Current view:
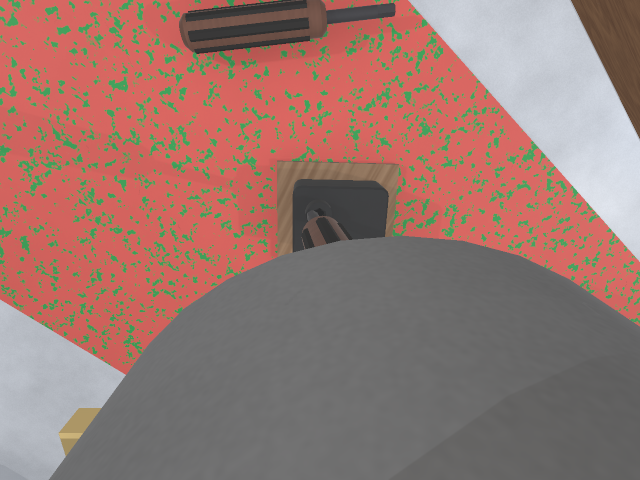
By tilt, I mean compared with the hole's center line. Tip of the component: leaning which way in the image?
Left
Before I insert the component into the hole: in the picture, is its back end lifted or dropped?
Lifted
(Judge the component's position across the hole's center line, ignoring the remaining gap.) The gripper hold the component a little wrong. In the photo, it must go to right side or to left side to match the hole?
Right side
